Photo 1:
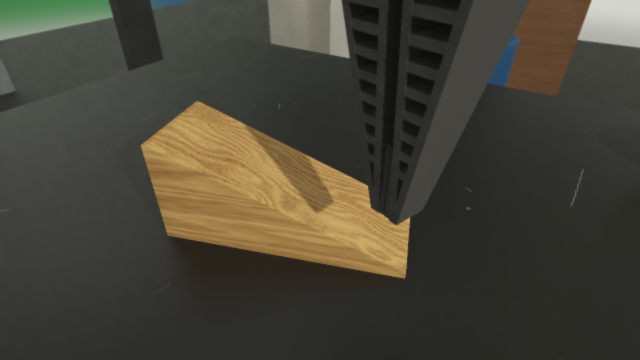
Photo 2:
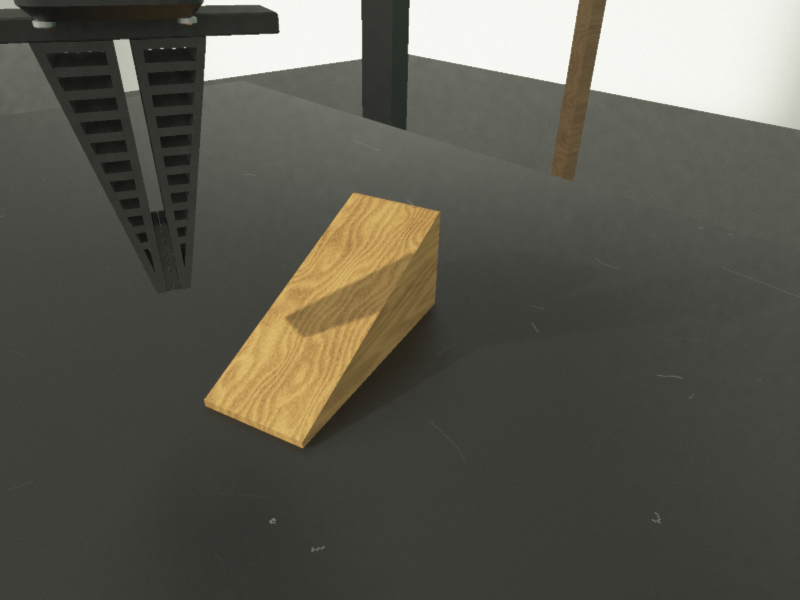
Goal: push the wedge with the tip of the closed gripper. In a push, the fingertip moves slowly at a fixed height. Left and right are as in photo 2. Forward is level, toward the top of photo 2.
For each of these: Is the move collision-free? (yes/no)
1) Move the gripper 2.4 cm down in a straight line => yes
